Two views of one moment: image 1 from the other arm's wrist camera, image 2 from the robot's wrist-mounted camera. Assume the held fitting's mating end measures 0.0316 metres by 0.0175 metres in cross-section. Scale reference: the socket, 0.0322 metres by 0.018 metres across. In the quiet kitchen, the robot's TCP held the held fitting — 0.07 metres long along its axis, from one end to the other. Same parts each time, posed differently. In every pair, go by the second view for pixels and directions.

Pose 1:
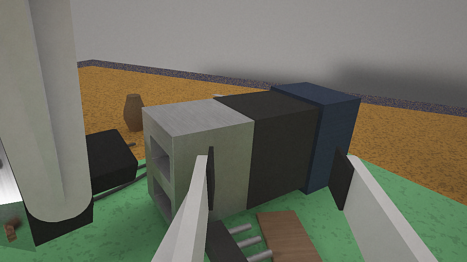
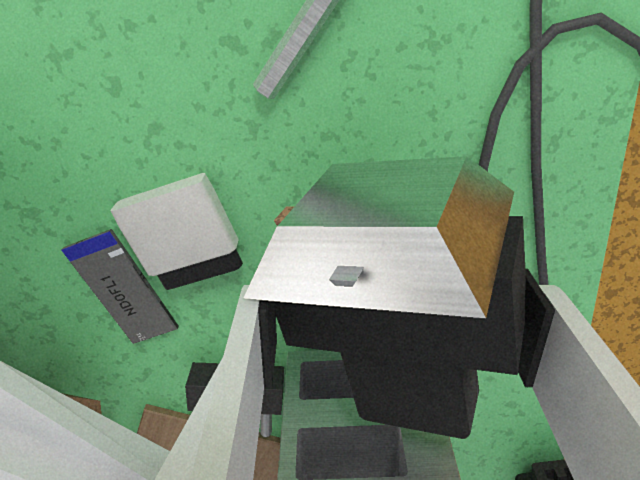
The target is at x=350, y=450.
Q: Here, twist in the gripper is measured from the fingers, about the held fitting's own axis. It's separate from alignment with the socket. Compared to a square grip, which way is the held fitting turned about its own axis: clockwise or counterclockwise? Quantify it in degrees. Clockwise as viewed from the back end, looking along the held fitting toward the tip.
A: clockwise, 23.8°
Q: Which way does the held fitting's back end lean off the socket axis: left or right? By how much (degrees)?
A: left, 10.2°
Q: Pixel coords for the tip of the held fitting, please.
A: x=419, y=405
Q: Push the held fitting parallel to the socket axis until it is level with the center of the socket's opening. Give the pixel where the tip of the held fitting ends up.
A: x=417, y=439

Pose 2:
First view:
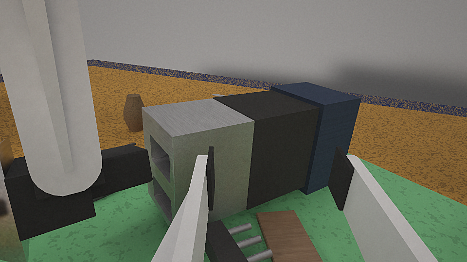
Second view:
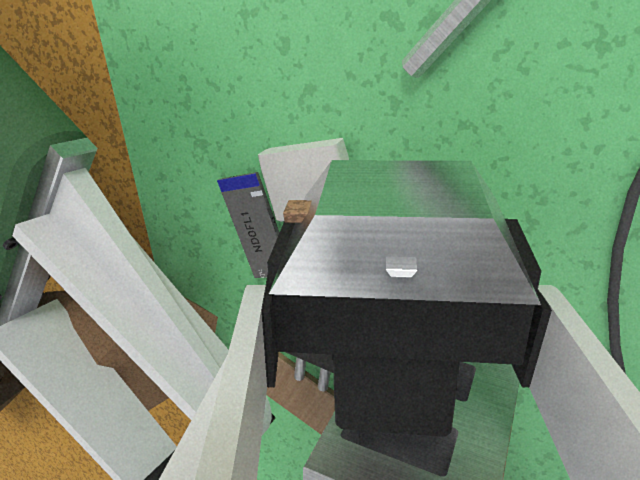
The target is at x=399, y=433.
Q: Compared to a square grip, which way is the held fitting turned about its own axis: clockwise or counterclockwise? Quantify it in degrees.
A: clockwise, 7.3°
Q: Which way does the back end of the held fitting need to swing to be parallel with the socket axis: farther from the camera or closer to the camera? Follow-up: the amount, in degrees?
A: closer, 0.3°
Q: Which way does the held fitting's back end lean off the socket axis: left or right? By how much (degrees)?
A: left, 2.6°
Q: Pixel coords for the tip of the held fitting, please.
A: x=392, y=409
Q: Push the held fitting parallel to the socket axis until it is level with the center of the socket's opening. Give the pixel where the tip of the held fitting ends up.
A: x=389, y=435

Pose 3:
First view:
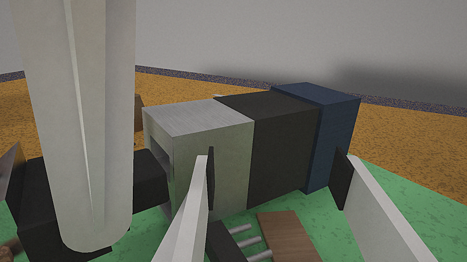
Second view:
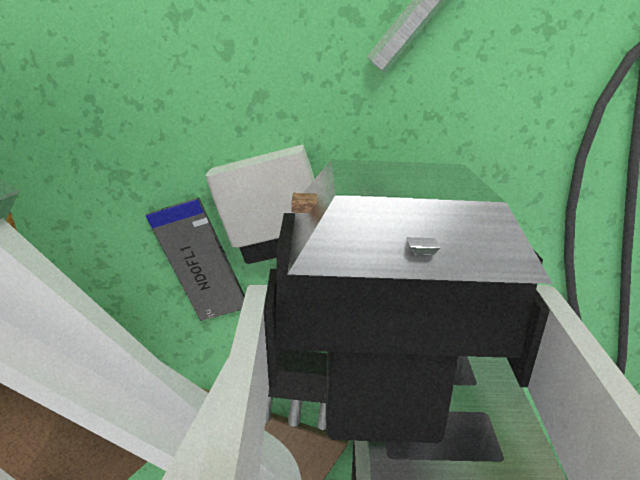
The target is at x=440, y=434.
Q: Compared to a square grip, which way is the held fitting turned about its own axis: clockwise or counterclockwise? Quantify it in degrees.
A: counterclockwise, 0.1°
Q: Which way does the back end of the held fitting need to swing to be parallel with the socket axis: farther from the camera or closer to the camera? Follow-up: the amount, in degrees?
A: closer, 4.5°
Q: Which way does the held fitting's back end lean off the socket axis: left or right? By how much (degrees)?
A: right, 1.0°
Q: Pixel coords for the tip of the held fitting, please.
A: x=381, y=419
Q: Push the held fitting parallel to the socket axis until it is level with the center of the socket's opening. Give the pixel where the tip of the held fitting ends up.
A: x=380, y=437

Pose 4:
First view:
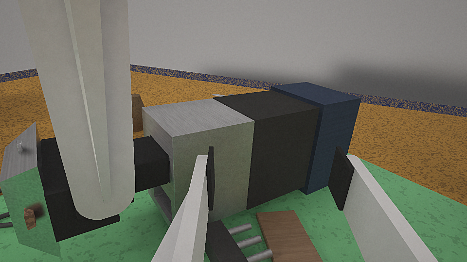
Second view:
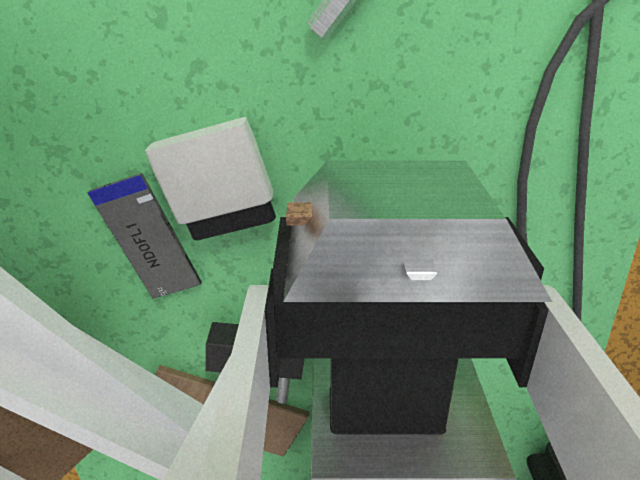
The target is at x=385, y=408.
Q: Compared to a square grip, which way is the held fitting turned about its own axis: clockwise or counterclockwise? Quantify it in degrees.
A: 0.0°
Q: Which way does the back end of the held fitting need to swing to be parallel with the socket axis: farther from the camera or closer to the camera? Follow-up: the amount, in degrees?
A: 0.0°
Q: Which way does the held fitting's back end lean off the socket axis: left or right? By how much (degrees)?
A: 0.0°
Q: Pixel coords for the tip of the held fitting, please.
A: x=385, y=408
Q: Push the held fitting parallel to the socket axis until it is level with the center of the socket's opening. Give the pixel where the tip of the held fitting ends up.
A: x=385, y=408

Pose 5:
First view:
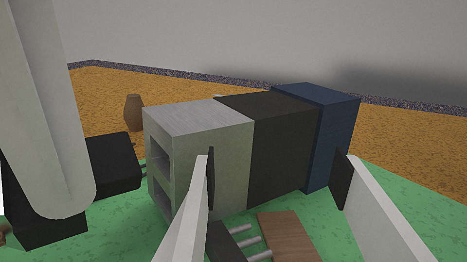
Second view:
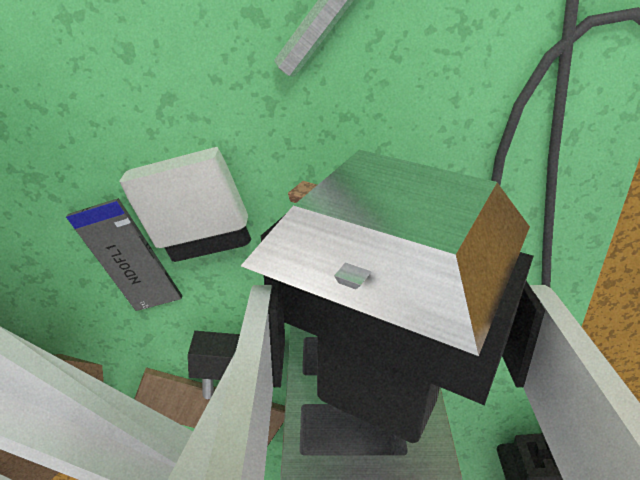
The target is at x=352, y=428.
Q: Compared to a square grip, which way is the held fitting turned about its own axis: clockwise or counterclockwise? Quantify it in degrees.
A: clockwise, 29.3°
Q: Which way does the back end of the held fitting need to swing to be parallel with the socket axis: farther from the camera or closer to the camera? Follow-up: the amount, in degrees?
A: closer, 0.4°
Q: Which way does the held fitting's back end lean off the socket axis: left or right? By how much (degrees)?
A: right, 0.3°
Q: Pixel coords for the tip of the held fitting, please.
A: x=376, y=399
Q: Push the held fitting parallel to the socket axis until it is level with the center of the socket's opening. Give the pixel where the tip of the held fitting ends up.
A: x=373, y=426

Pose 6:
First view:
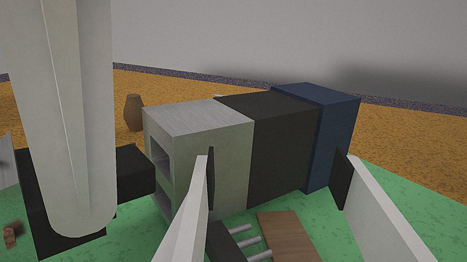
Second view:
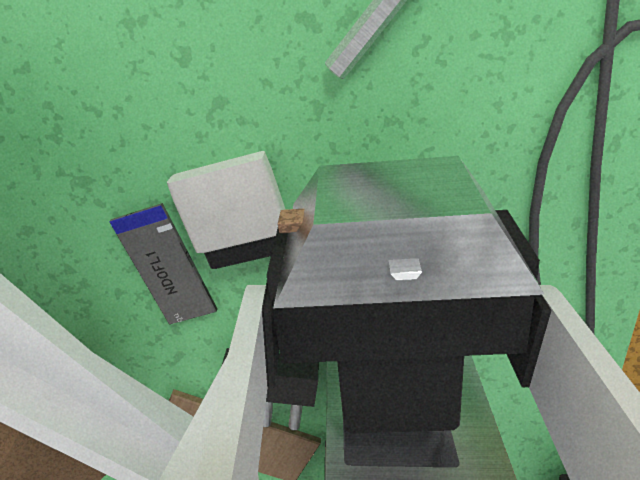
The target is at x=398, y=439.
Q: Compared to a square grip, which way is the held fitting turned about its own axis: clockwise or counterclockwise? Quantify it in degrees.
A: clockwise, 2.2°
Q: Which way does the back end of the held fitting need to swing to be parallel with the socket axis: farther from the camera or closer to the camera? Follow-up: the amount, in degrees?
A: farther, 2.8°
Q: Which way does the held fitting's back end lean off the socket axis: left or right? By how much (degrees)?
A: left, 4.9°
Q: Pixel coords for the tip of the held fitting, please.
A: x=398, y=408
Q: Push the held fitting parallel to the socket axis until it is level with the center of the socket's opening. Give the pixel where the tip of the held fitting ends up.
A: x=396, y=431
